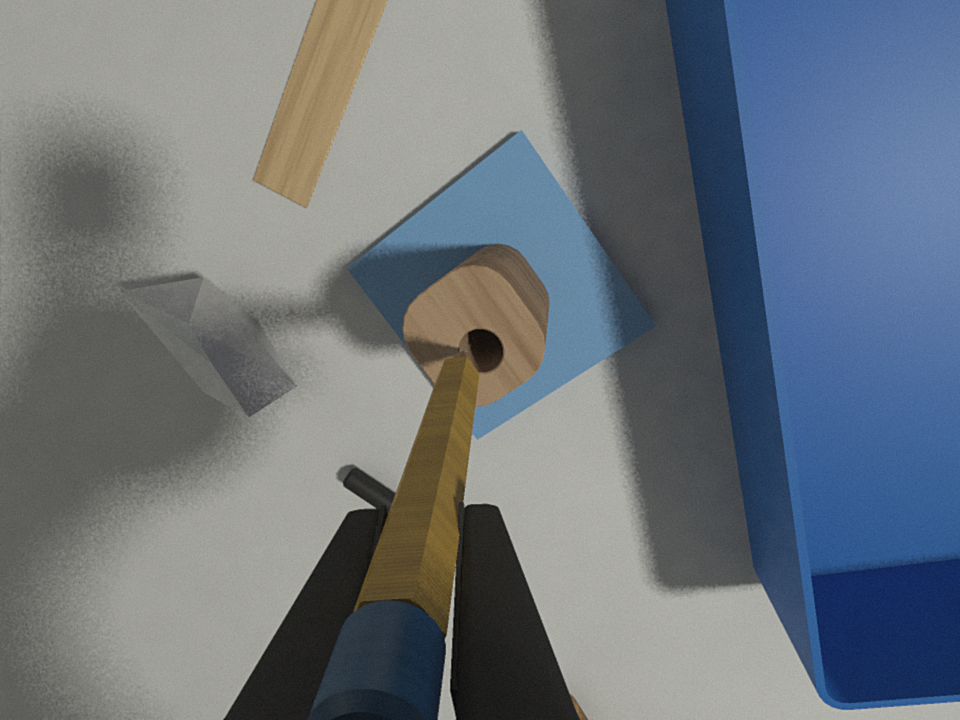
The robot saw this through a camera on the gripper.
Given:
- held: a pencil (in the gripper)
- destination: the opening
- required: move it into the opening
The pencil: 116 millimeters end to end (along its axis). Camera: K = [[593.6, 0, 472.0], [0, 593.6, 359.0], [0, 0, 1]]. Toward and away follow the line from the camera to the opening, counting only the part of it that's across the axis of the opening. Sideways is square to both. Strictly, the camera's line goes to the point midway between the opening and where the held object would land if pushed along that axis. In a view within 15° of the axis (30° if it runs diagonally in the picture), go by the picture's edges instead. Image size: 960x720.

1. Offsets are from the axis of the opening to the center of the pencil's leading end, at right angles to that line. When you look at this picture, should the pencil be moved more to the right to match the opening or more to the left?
right
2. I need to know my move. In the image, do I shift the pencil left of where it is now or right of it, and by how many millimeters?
Right of it, 3.7 mm
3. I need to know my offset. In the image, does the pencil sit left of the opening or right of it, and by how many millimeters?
Left of it, 3.7 mm
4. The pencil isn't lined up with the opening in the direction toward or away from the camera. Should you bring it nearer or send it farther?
Nearer
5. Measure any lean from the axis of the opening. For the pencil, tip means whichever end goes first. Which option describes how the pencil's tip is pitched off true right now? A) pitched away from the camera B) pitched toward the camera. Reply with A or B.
A
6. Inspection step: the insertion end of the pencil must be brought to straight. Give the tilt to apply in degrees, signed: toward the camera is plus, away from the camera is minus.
3°
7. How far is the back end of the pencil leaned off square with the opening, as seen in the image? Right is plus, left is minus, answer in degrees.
5°
